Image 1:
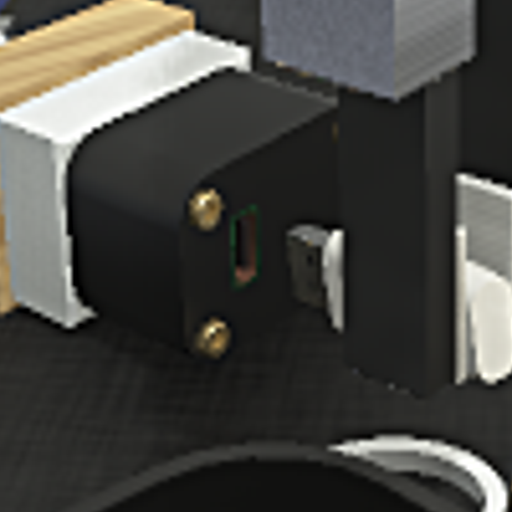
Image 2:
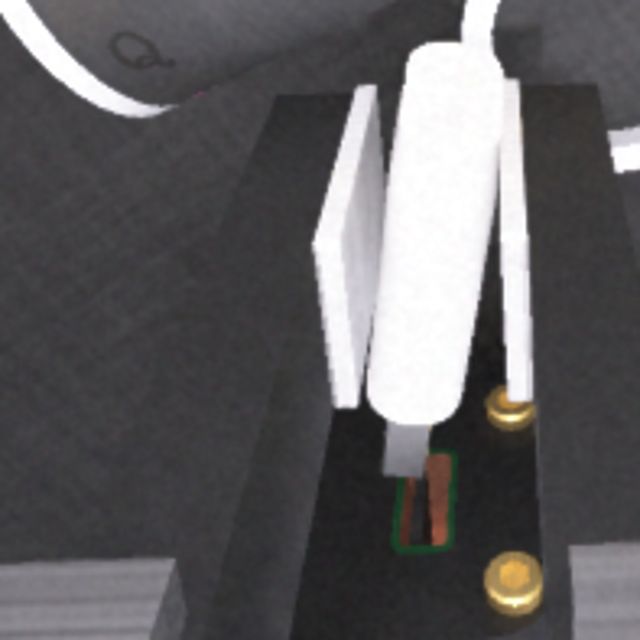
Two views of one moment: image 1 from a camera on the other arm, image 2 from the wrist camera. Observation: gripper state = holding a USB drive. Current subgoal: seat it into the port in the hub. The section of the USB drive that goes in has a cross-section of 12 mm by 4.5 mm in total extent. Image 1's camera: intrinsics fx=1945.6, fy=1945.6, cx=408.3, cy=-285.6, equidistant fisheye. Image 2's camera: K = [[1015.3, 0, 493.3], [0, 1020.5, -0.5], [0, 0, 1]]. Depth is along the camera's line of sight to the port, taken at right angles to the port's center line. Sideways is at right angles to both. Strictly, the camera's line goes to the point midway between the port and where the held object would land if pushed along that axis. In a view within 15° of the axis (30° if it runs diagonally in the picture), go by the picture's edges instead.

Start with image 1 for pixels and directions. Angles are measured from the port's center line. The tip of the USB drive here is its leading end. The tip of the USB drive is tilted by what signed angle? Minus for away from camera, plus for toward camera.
-13°
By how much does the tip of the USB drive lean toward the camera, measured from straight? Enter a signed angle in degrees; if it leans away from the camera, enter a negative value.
-13°
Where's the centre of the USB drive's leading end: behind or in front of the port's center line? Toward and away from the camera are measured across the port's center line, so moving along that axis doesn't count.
Behind
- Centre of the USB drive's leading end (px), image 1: (300, 261)
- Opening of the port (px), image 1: (245, 247)
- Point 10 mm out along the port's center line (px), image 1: (291, 265)
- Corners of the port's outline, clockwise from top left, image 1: (233, 220), (254, 208), (257, 274), (237, 286)
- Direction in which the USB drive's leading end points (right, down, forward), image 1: [-0.67, -0.02, 0.74]
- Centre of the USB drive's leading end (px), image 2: (406, 428)
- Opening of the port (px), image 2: (425, 498)
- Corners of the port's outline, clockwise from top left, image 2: (408, 455), (450, 454), (445, 545), (398, 546)
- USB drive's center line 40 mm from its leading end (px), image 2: (447, 139)
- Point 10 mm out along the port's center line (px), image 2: (419, 429)
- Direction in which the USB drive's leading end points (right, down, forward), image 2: [-0.13, 0.86, 0.50]
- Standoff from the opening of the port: 10.7 mm
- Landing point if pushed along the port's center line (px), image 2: (413, 502)
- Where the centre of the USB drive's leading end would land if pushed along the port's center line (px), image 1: (251, 242)
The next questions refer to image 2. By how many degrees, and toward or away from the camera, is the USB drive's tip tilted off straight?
10 degrees, away from the camera.
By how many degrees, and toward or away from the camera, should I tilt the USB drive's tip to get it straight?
10 degrees, toward the camera.
